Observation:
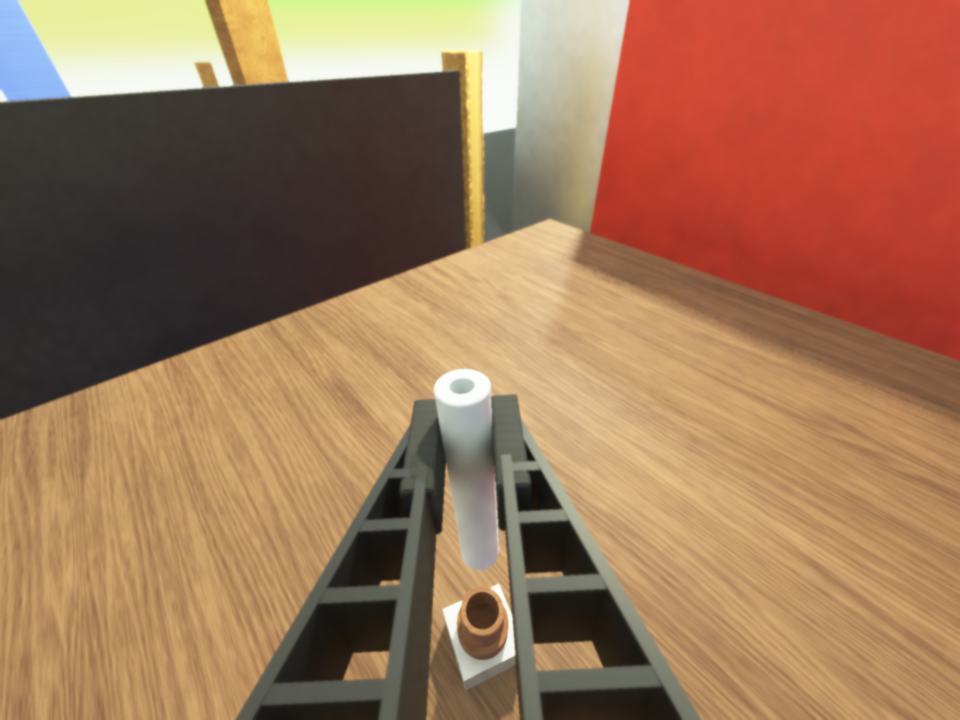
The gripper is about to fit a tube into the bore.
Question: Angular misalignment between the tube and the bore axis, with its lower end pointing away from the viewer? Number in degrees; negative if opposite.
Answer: -3
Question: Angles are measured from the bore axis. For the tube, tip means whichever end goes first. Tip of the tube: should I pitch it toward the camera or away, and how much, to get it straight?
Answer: Away, 3°
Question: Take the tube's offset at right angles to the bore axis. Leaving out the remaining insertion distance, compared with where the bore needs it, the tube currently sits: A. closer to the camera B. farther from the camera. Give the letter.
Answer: B
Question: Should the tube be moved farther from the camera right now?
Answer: No
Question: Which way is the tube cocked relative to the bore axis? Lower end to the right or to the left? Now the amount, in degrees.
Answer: 2° right
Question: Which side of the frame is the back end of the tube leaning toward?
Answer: Left
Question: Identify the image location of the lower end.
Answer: (480, 550)
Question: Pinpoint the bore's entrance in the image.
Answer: (482, 610)
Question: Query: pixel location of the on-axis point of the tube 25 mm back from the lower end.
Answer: (474, 501)
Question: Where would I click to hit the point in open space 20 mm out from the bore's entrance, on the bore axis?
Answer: (481, 587)
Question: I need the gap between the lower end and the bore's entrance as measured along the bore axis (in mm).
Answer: 42
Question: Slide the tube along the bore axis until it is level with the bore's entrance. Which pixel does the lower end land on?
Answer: (481, 603)
